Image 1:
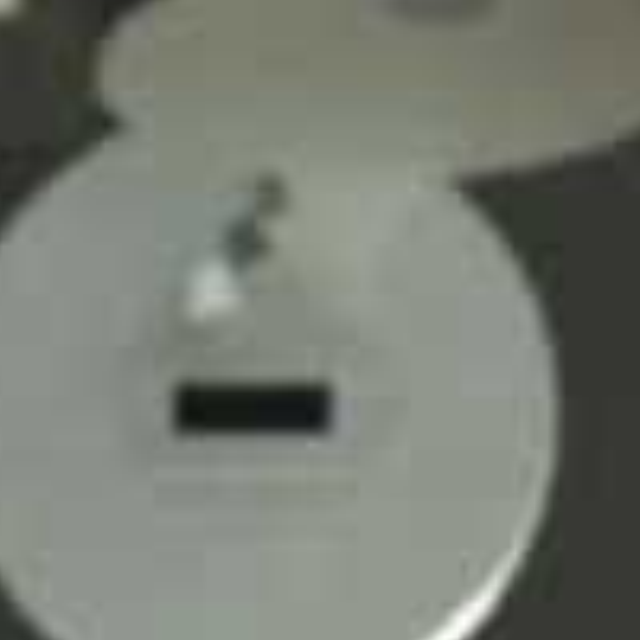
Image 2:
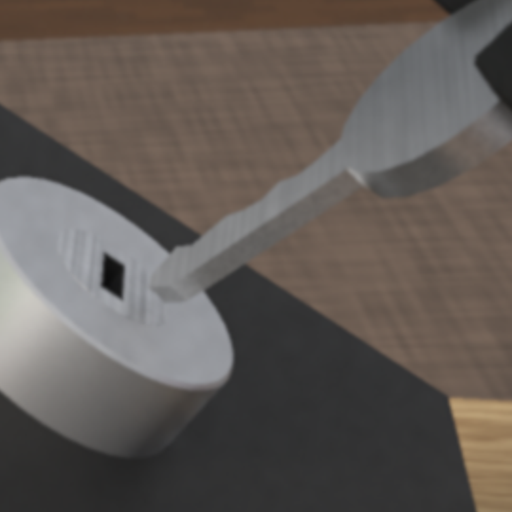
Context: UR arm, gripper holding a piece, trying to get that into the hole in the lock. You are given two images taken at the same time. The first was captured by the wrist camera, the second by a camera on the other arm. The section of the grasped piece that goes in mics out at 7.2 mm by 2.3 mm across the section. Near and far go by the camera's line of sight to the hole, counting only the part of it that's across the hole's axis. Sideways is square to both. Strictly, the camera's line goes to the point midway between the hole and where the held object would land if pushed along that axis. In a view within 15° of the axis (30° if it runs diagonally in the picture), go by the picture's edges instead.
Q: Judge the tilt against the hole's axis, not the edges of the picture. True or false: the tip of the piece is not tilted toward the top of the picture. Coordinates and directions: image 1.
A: True
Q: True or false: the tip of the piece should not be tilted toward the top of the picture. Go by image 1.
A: False
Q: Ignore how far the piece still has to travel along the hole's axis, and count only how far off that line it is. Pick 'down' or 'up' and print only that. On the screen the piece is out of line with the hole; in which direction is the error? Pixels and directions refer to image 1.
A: up
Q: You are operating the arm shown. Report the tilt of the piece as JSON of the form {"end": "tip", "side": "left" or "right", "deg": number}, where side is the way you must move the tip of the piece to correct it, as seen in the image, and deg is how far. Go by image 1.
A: {"end": "tip", "side": "right", "deg": 6.7}
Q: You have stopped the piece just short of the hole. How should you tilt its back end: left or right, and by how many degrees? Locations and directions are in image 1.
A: Left, 6.7°
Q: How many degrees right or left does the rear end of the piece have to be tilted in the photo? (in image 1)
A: 6.7° left.
